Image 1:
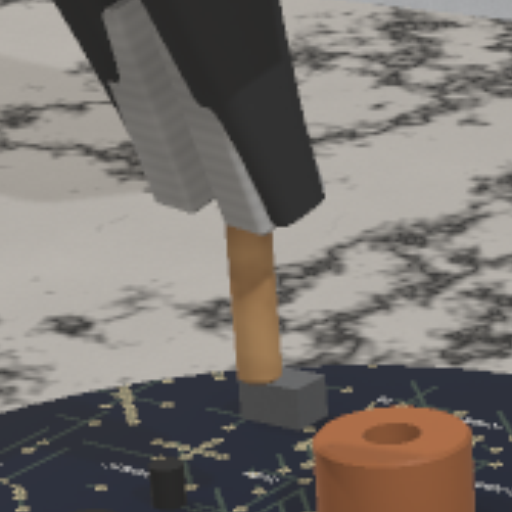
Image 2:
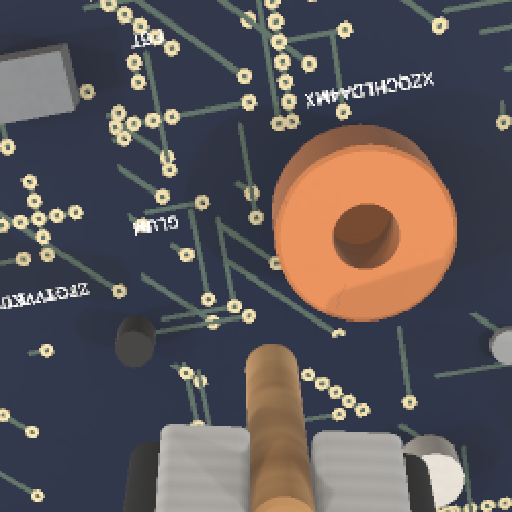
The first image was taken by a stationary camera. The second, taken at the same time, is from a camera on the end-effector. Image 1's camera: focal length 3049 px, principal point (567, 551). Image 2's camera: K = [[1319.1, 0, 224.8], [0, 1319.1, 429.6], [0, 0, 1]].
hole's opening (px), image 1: (392, 433)
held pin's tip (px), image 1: (260, 378)
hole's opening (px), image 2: (366, 236)
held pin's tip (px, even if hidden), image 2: (271, 366)
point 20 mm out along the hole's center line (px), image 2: (391, 310)
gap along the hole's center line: 7 mm
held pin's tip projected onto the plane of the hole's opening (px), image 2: (269, 338)
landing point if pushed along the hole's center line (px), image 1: (265, 442)
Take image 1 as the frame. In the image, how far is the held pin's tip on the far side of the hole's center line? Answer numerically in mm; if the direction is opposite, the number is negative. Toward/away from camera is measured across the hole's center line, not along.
0
